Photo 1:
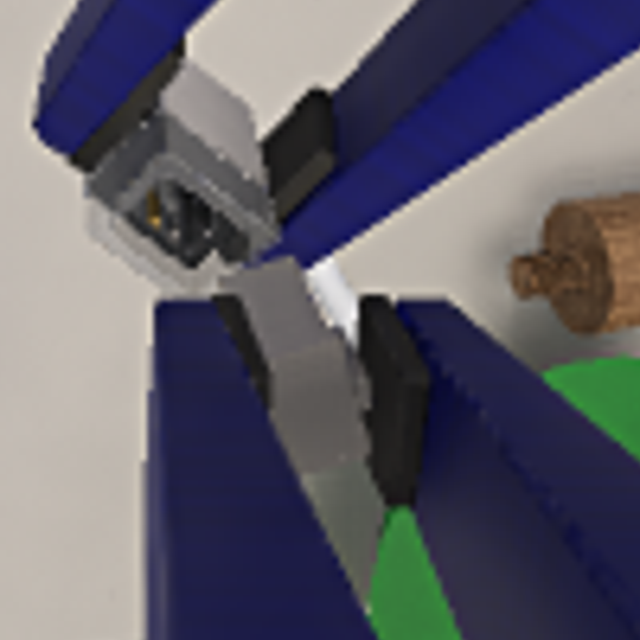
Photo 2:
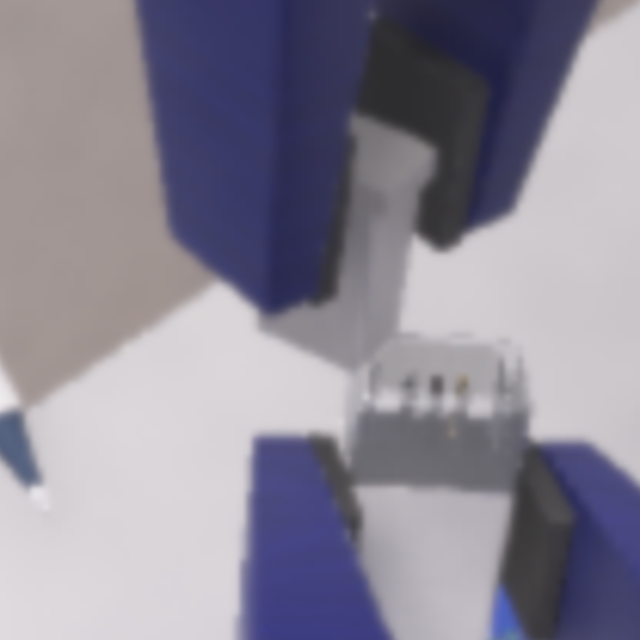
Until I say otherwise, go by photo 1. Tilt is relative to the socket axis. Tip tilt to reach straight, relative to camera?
4.0° toward the camera.

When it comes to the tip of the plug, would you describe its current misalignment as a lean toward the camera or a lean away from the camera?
Away

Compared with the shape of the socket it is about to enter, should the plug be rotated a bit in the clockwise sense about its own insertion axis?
No

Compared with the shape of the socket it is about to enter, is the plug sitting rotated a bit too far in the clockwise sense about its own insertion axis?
Yes

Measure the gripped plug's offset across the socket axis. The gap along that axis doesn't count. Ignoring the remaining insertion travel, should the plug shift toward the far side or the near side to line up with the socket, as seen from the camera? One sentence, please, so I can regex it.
It should shift toward the near side.

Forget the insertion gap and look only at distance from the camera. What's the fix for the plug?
Move it toward the camera.

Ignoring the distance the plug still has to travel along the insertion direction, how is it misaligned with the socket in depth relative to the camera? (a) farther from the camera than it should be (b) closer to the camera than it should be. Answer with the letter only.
a

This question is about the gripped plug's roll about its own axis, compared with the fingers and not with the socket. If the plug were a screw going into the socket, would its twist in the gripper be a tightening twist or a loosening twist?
It would be a loosening twist of 18.9 degrees.

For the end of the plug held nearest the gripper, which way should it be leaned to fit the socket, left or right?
left

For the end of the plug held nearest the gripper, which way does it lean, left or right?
right

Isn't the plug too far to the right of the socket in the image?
Yes

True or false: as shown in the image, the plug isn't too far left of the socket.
True

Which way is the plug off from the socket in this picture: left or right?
right
